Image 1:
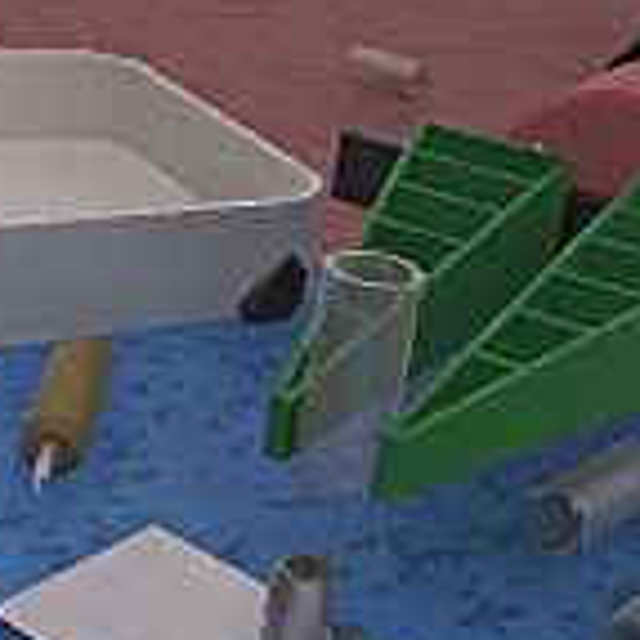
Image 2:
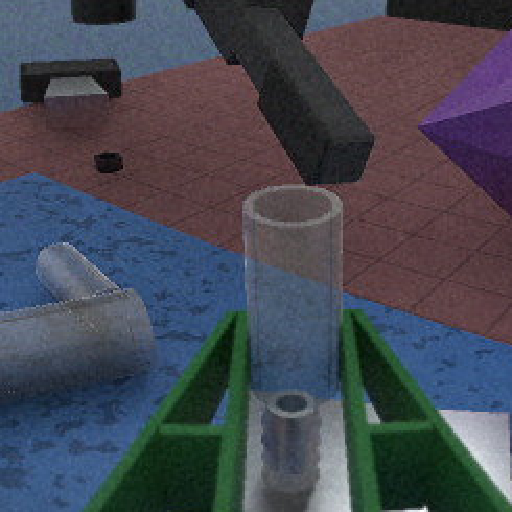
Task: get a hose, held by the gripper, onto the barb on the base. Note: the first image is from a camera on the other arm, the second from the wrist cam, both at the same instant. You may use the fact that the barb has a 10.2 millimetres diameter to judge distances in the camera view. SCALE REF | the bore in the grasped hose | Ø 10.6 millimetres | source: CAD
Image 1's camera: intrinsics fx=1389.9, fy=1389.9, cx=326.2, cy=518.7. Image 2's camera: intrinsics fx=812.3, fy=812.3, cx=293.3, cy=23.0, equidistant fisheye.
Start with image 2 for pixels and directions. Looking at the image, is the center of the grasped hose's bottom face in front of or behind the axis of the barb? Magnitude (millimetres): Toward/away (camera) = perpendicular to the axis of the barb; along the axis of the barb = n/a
in front, 9.1 mm
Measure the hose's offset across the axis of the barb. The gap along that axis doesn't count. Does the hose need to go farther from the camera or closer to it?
Farther from the camera, by 9.1 mm.
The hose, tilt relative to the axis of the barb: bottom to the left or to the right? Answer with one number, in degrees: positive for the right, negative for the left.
1
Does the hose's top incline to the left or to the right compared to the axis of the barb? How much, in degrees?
left, 1°
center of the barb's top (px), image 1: (304, 565)
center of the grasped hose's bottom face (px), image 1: (339, 472)
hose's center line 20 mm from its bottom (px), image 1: (361, 340)
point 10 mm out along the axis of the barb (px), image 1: (311, 503)
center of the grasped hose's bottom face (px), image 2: (295, 384)
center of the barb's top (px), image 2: (291, 403)
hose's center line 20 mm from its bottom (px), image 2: (293, 270)
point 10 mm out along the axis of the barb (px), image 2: (292, 354)
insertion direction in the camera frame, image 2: [-0.01, 0.98, 0.18]
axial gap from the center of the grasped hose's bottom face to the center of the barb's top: 10.6 mm
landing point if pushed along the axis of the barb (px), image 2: (294, 437)
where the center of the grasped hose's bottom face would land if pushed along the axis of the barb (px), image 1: (330, 536)
